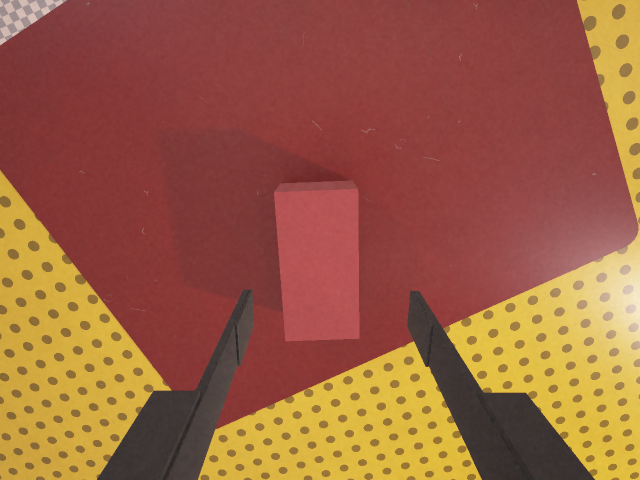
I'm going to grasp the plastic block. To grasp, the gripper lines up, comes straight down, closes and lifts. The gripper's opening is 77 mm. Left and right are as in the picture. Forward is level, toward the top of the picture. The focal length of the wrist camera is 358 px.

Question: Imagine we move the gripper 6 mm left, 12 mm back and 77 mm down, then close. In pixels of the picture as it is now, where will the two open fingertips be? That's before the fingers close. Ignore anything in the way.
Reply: [264, 271] and [373, 272]

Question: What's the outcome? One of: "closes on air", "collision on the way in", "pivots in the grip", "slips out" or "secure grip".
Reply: closes on air

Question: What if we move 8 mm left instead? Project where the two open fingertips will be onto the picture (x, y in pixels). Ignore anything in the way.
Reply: [237, 307] and [393, 308]

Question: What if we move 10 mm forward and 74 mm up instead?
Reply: [206, 396] and [472, 398]
